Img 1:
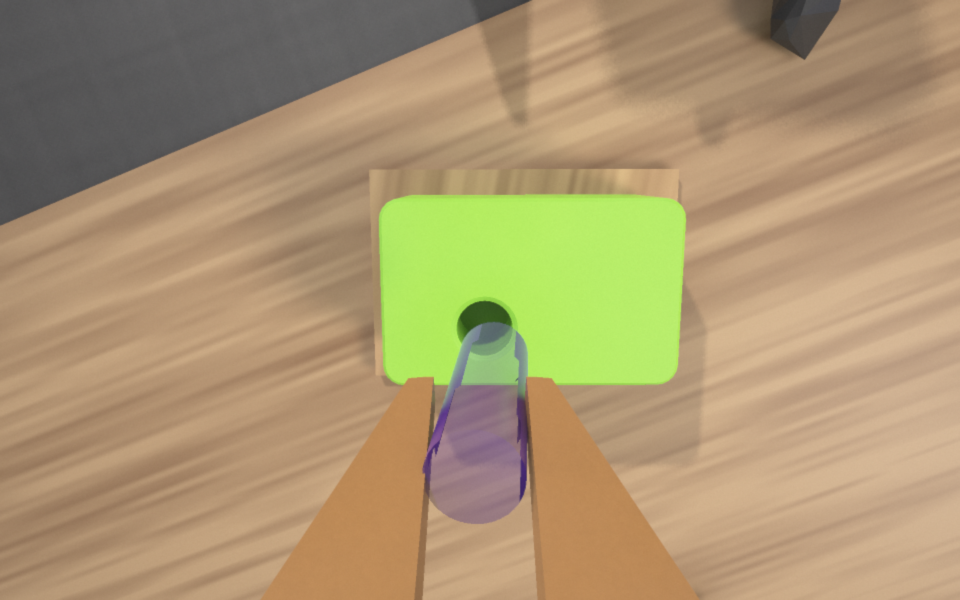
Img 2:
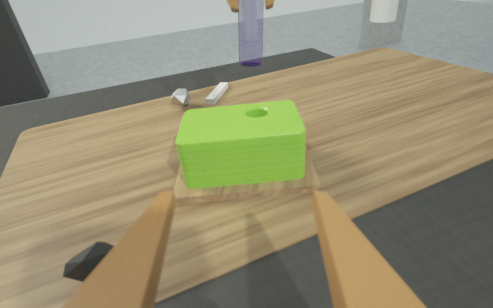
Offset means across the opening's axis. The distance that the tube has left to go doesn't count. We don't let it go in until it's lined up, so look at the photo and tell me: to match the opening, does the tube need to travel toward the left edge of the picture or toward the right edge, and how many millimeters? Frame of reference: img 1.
Toward the left edge, 1.6 mm
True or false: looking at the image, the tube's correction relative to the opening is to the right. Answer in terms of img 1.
False
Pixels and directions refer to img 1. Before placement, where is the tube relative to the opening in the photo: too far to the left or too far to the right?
It's too far to the right.
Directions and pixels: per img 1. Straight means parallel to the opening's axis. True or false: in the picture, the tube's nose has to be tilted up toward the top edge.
False
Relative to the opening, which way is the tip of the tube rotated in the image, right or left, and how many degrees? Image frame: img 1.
Right, 4 degrees
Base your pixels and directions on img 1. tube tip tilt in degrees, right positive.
4
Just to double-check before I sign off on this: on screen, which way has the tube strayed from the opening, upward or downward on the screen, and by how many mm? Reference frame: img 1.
Upward, 2.3 mm
